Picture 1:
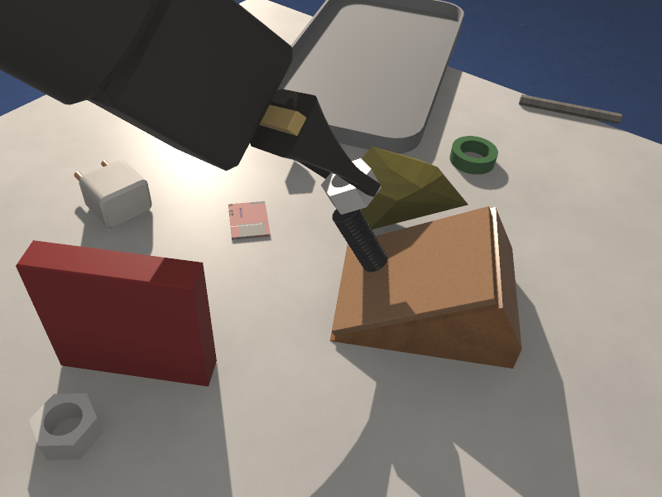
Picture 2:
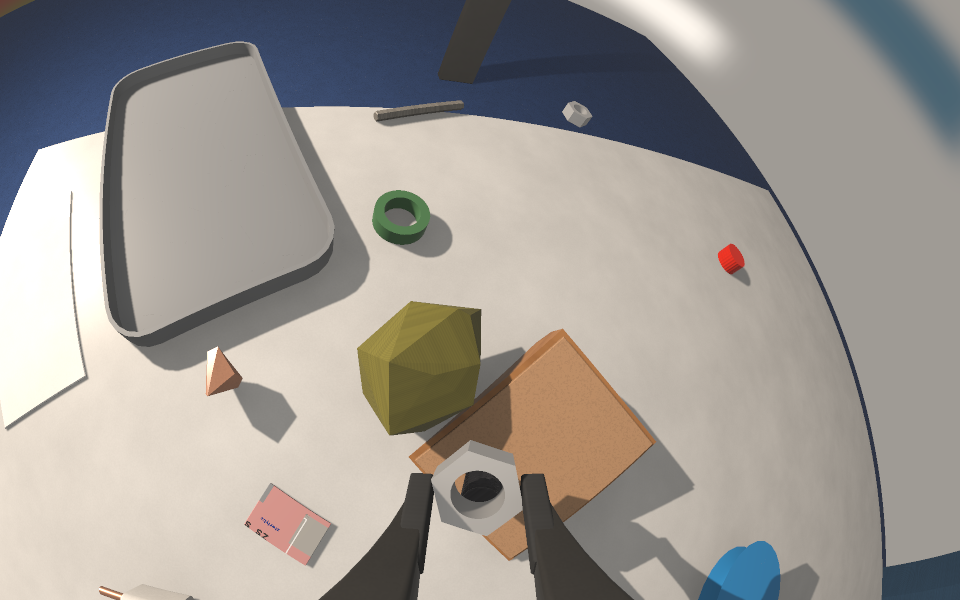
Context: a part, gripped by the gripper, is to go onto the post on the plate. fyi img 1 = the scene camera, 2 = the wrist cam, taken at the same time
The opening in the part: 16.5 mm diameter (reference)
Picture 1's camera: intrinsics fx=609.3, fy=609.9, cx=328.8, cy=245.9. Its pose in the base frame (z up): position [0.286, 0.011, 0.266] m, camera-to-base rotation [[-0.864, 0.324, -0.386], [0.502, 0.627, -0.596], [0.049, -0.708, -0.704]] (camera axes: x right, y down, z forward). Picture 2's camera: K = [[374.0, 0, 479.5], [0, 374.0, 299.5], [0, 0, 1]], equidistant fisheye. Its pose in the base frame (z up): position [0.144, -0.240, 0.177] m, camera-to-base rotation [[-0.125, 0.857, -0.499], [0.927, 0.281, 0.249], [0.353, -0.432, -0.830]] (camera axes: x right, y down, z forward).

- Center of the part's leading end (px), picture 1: (356, 195)
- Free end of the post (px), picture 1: (344, 211)
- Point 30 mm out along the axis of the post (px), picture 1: (318, 168)
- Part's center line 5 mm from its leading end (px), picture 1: (352, 189)
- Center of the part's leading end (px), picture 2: (479, 480)
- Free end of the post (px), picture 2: (481, 507)
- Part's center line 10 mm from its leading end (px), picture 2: (478, 491)
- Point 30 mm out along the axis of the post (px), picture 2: (478, 550)
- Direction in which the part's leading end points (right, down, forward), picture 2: [0.03, 0.13, 0.99]
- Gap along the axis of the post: 1.3 mm
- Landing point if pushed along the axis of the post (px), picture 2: (479, 479)
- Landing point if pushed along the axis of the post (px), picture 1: (357, 197)
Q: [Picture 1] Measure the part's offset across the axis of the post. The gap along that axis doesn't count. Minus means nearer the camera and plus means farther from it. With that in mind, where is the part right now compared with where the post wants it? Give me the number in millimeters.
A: +5.2 mm
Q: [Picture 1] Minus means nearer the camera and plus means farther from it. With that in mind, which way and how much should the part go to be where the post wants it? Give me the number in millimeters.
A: -5.2 mm
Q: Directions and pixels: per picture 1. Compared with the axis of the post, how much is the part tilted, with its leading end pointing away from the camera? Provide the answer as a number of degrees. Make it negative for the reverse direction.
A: 0
